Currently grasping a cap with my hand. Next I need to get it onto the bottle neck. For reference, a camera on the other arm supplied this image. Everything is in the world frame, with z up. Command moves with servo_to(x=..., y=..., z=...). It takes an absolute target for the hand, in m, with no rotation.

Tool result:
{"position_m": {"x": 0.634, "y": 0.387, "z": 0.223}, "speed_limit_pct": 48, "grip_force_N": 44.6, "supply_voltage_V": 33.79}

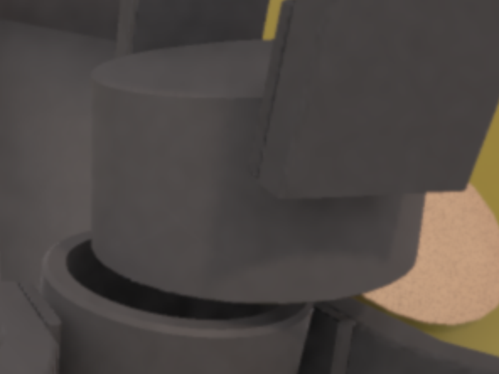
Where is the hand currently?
{"x": 0.634, "y": 0.387, "z": 0.223}
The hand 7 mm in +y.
servo_to(x=0.634, y=0.394, z=0.223)
